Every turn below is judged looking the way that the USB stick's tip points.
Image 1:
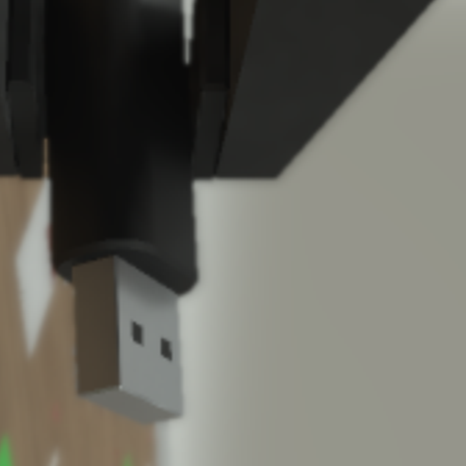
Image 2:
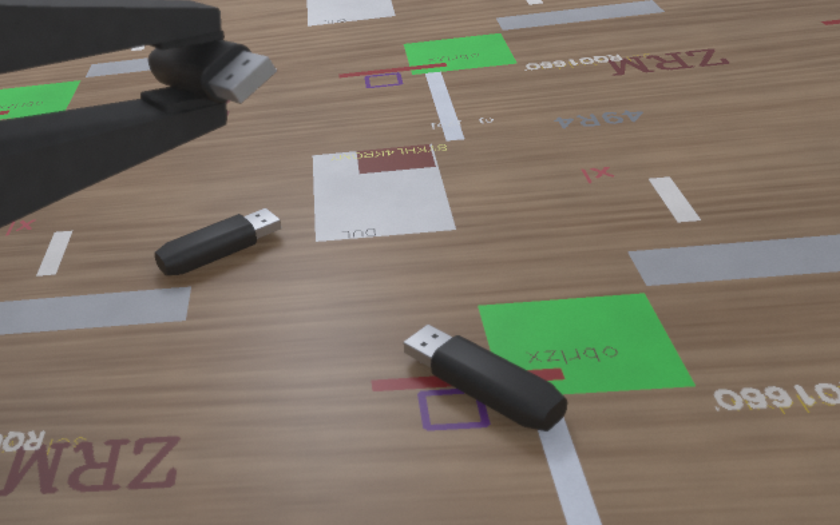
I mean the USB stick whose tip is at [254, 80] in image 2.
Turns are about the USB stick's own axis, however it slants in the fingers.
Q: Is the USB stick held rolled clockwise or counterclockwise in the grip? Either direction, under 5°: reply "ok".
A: Clockwise

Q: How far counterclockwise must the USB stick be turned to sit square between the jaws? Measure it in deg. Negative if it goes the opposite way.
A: 30
